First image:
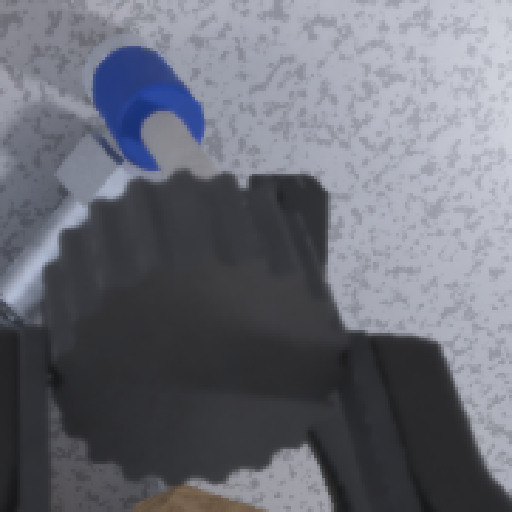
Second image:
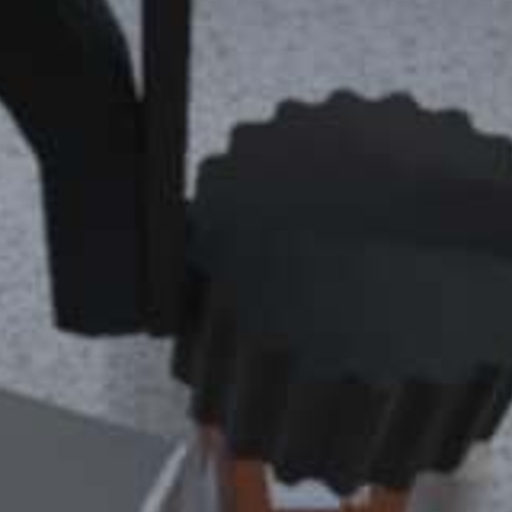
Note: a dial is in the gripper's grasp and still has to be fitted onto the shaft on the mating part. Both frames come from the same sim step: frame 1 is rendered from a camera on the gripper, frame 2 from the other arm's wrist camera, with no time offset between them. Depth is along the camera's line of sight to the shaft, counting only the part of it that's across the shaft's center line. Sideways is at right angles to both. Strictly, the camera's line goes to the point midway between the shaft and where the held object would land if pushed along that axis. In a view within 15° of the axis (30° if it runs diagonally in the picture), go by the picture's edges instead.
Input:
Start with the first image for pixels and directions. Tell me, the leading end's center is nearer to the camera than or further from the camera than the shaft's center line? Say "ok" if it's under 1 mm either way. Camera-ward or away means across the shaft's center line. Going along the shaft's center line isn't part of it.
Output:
Nearer
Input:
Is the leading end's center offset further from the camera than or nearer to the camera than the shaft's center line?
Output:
Nearer
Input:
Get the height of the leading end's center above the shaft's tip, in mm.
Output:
7
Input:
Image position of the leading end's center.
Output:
[178, 286]
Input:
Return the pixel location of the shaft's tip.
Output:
[268, 288]
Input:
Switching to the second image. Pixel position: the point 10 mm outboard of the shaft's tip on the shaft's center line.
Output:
[506, 348]
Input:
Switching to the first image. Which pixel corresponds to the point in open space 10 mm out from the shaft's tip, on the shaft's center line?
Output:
[297, 330]
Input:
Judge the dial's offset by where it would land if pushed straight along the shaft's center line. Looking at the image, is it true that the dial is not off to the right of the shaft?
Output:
Yes
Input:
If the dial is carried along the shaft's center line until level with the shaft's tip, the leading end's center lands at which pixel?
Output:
[163, 259]
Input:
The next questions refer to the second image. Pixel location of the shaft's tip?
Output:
[468, 446]
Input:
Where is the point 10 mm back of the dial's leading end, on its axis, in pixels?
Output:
[366, 263]
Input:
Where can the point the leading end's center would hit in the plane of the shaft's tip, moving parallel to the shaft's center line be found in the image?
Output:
[322, 413]
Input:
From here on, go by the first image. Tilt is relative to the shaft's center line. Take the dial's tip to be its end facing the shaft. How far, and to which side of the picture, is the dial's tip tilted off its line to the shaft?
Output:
9° to the right
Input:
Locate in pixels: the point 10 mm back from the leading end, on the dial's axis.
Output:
[194, 353]
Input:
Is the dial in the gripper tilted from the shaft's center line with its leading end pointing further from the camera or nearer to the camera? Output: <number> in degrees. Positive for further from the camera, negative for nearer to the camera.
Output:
-10
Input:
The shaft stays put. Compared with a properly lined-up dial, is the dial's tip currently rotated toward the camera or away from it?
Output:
The tip is rotated 10° toward the camera.
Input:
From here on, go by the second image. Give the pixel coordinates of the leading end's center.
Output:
[339, 349]
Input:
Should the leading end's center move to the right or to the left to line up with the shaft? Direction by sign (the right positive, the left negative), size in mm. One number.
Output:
+12
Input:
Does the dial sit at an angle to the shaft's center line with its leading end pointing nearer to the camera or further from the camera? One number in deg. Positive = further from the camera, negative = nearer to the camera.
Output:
+13
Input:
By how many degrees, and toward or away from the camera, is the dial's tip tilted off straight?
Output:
13 degrees, away from the camera.
